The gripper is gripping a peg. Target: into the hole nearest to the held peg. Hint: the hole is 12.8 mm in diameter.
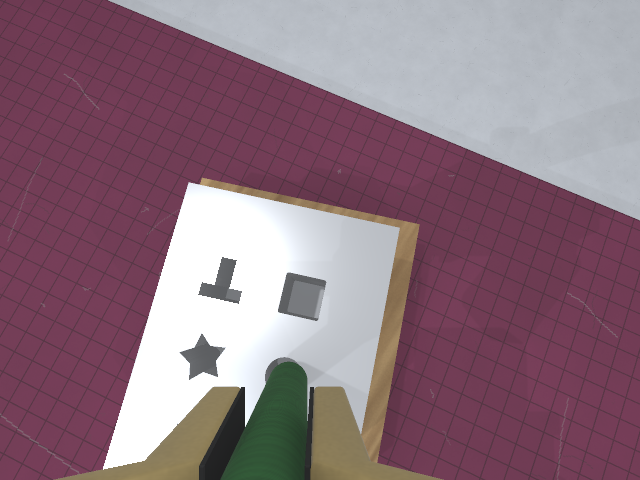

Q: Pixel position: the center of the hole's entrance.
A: (283, 376)
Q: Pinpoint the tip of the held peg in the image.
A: (288, 381)
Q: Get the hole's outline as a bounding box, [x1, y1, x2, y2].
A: [265, 357, 302, 396]
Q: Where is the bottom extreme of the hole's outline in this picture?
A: (283, 396)
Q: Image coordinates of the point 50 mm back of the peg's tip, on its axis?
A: (274, 442)
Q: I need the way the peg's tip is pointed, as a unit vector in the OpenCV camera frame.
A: [-0.03, 0.15, 0.99]
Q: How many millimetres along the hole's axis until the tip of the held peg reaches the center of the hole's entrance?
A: Can't tell exactly when looking along the axis: about 1 to 15 mm. A side view would settle it.
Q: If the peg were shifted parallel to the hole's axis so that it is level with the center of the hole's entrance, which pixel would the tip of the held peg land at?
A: (290, 376)
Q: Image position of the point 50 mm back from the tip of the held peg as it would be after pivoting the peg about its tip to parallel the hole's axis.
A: (266, 432)
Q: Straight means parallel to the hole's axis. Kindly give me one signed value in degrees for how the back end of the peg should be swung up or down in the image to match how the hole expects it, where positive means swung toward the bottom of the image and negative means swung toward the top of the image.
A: -2°
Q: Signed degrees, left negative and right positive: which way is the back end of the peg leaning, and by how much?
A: +2°
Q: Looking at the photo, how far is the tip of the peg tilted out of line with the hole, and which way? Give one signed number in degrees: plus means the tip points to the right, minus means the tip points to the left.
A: -2°
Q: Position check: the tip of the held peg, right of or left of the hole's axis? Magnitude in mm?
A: Right, 2 mm
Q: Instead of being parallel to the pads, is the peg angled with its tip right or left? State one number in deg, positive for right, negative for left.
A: -2
